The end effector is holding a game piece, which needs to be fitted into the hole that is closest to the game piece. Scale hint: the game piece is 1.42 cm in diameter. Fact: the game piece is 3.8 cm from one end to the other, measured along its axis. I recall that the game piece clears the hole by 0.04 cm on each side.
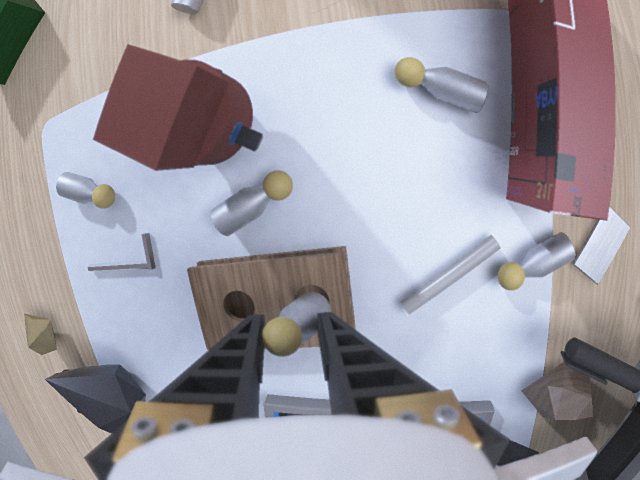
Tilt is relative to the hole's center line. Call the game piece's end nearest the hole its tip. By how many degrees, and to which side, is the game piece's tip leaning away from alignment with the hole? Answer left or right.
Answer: 11 degrees, right

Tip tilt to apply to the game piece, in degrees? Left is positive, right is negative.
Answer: +11°

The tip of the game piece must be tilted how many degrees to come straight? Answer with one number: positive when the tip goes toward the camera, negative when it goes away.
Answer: +2°

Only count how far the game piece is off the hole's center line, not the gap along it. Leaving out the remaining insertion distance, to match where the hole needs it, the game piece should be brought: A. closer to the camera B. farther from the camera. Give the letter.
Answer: B

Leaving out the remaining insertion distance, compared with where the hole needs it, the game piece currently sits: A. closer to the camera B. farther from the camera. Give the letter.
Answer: A

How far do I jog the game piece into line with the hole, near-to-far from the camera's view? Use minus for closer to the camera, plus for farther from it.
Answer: +1.7 mm

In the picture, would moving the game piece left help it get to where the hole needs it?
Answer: Yes

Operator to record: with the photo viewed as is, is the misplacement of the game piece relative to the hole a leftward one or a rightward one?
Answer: Rightward

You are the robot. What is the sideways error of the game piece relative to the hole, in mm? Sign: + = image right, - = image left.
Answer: +1.7 mm
